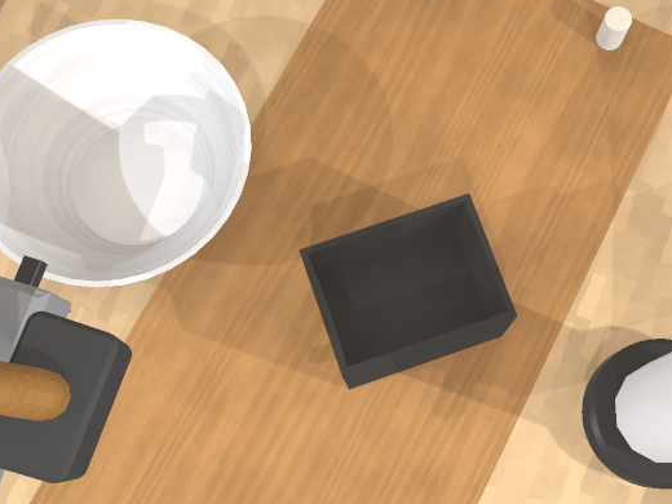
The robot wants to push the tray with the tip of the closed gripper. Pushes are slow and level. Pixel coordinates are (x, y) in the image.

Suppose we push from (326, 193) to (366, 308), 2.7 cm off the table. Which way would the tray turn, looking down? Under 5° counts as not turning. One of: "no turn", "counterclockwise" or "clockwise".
counterclockwise
